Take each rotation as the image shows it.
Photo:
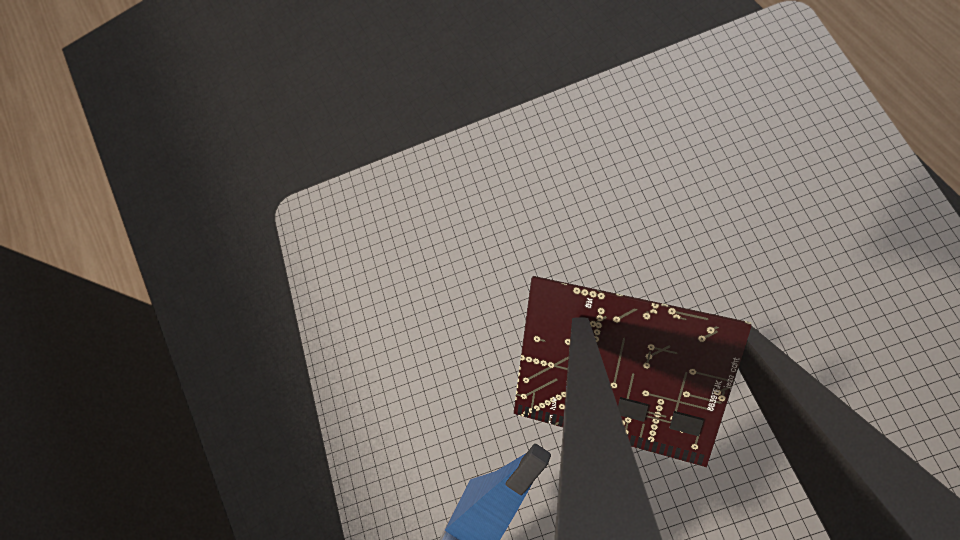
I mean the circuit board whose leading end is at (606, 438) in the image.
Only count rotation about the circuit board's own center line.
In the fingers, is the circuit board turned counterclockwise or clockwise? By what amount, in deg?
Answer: 17.3° clockwise
